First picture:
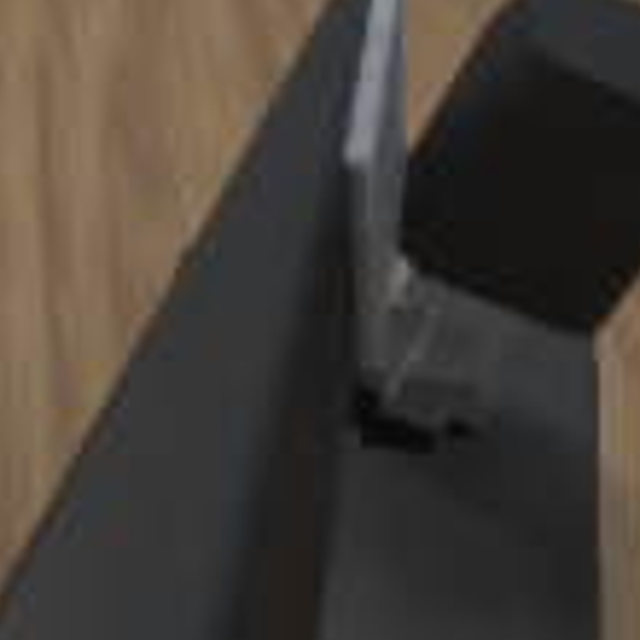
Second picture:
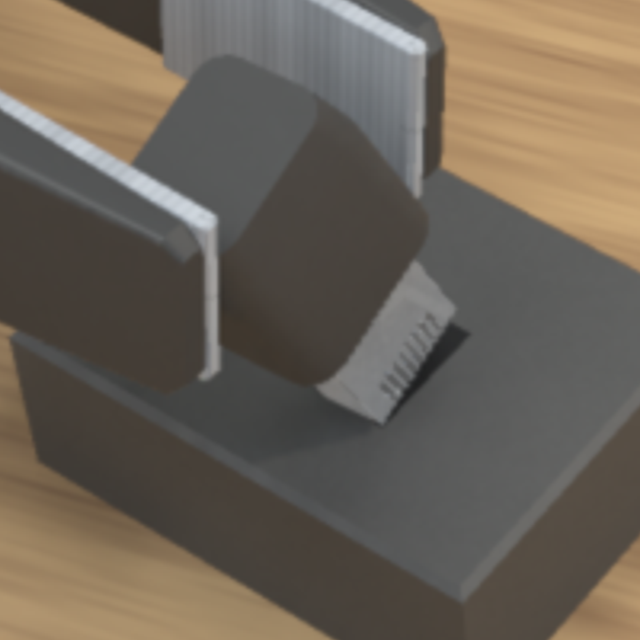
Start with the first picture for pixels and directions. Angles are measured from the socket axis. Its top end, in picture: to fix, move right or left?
left
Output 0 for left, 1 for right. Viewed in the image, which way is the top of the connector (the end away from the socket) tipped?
1
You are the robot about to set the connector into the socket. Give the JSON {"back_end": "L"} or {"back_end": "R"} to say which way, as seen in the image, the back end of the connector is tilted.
{"back_end": "R"}
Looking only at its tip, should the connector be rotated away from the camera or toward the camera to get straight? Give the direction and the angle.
Toward the camera, 6°
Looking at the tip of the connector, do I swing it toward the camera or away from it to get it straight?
Toward
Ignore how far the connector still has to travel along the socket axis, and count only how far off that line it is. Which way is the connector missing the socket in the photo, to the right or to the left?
It's missing it to the right.
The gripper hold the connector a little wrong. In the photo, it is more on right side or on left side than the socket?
Right side
